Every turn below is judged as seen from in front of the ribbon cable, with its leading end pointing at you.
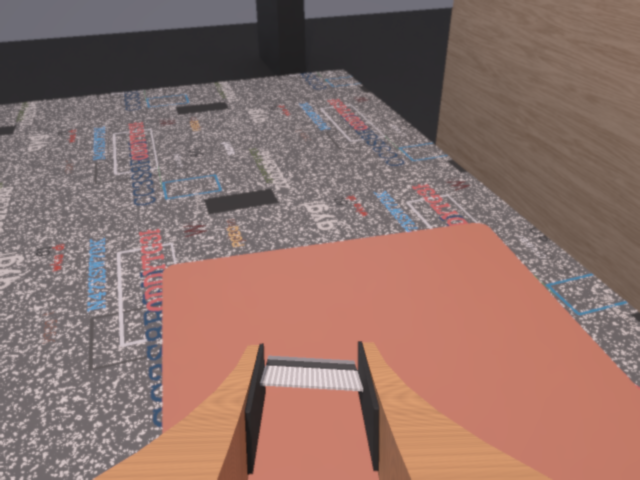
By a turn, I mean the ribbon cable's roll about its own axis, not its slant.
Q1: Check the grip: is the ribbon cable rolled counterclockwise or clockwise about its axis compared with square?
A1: Counterclockwise

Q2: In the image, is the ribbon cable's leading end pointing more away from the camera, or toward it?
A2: Away
